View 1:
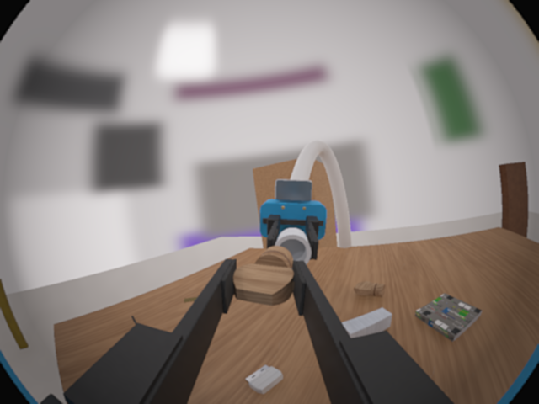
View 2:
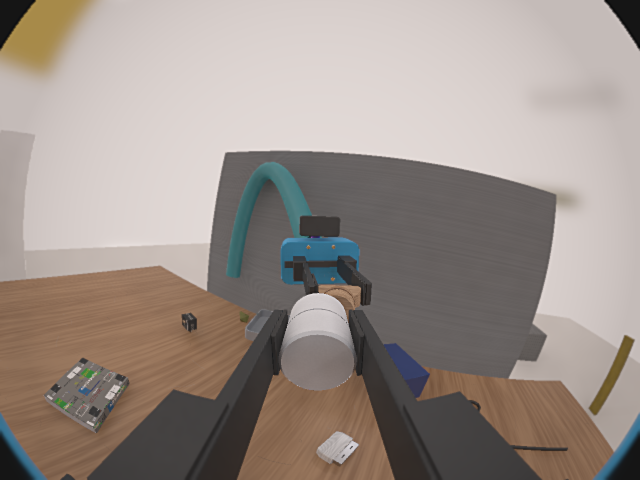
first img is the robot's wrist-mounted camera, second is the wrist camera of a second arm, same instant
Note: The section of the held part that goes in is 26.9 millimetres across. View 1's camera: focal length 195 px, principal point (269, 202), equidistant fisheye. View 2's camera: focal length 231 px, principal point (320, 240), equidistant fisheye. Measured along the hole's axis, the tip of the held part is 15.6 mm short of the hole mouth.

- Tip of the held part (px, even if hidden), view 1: (277, 260)
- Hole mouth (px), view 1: (292, 253)
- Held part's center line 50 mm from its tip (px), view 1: (260, 287)
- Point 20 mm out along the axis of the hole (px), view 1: (292, 259)
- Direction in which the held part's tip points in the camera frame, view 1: [0.25, -0.06, 0.97]
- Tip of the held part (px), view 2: (335, 312)
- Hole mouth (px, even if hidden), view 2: (318, 319)
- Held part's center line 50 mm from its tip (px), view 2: (339, 293)
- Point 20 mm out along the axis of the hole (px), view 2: (318, 306)
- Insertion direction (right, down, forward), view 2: [0.00, 0.12, -0.99]
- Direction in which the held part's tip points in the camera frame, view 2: [-0.13, 0.05, -0.99]
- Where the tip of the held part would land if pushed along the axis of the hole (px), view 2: (337, 323)
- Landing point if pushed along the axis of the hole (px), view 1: (279, 255)

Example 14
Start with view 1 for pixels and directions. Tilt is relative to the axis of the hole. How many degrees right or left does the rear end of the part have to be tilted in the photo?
7° right.

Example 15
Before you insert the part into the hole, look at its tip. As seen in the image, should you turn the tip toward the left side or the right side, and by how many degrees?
The left side, 7 degrees

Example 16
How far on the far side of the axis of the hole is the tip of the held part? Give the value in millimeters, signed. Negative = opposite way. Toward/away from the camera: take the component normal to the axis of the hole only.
4

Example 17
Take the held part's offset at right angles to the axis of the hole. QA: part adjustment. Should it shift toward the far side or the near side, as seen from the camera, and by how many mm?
Near side, 4 mm

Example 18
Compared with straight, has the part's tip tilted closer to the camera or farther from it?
Closer to the camera.

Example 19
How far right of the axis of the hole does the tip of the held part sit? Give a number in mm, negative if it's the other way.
-12

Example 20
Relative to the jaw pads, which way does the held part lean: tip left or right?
Right

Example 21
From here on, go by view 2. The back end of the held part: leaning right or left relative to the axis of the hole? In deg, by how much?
Right, 7 degrees

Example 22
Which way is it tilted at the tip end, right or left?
left

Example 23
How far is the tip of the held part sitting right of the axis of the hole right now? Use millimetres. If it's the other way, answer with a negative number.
12

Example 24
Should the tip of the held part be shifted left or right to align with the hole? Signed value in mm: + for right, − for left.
-12
